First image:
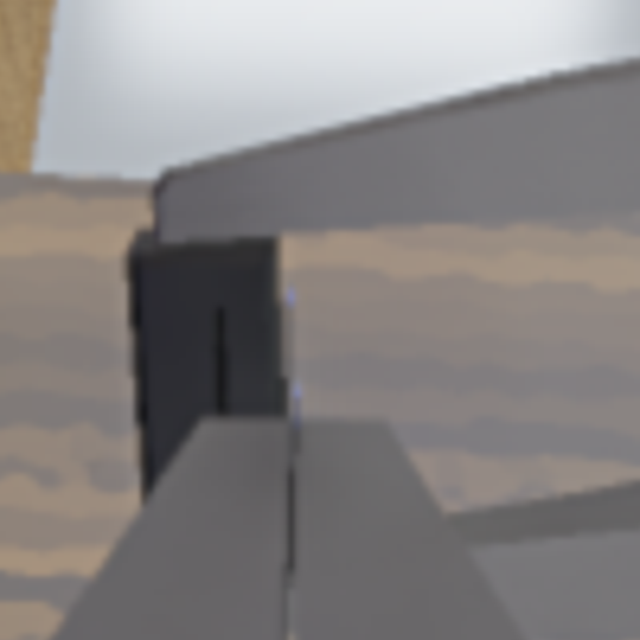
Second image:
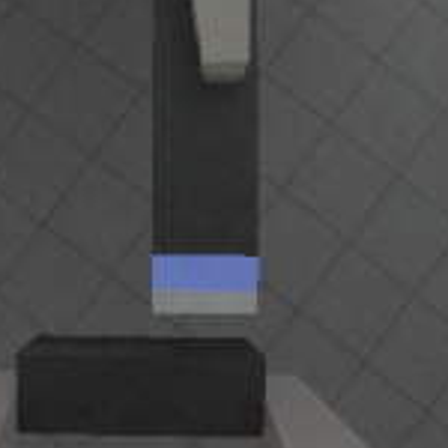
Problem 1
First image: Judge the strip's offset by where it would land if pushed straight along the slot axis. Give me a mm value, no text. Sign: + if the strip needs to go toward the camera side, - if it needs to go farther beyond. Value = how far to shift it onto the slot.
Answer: -7
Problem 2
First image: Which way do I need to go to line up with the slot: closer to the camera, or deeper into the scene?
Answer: Deeper into the scene.
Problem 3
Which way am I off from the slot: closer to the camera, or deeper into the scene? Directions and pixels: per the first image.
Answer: Closer to the camera.
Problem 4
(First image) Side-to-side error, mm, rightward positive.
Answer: 8 mm
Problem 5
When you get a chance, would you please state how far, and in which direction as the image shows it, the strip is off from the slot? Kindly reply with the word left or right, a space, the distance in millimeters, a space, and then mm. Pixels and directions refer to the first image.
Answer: right 8 mm
